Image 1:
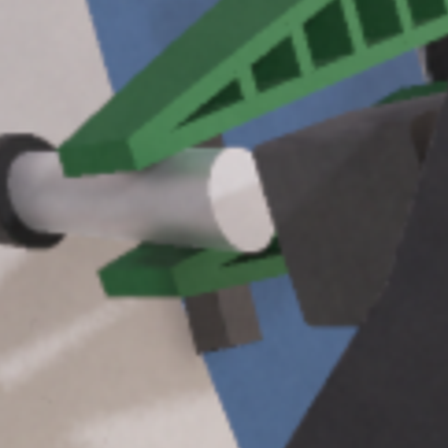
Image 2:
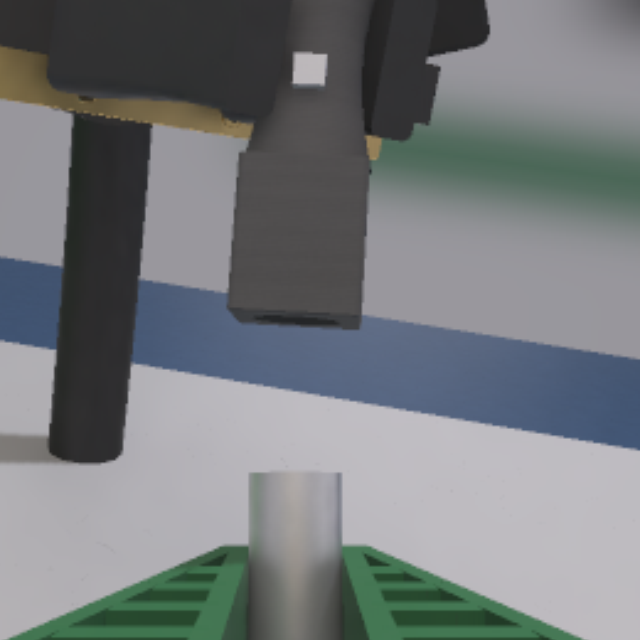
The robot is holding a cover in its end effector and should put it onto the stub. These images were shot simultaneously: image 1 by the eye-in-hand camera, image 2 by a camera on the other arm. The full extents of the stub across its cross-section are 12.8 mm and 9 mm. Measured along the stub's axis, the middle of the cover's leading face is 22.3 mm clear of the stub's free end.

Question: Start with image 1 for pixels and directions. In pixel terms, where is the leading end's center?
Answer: (330, 216)
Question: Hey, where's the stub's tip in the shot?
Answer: (243, 200)
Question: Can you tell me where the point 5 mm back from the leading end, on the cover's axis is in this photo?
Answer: (362, 213)
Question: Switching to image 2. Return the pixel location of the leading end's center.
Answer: (296, 320)
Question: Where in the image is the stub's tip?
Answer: (295, 473)
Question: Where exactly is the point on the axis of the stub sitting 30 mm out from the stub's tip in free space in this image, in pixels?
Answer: (295, 262)
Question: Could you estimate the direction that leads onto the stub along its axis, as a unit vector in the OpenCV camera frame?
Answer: [0.00, 0.98, -0.21]
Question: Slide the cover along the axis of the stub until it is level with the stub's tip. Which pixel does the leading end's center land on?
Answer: (296, 474)
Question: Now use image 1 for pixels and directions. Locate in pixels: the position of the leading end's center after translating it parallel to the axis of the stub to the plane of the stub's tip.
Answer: (215, 211)
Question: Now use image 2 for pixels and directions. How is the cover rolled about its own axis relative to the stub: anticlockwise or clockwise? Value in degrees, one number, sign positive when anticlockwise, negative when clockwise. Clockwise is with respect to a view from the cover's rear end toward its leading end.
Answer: -3
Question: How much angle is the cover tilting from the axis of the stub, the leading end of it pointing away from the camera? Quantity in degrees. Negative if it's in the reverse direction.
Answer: +3
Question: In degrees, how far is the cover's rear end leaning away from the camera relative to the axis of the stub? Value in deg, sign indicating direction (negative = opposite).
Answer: -3
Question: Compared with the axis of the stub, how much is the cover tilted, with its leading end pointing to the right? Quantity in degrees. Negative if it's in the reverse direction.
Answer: -4
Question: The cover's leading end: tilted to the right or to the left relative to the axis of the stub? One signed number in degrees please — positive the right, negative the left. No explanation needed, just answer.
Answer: -4
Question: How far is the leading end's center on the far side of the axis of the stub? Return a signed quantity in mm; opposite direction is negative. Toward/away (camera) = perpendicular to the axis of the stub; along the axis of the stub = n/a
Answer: +4
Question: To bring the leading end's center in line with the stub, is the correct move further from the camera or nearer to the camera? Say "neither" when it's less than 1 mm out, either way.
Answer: nearer
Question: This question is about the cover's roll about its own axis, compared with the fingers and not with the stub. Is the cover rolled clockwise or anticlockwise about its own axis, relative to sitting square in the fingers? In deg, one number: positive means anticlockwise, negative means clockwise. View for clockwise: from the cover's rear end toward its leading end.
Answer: -30
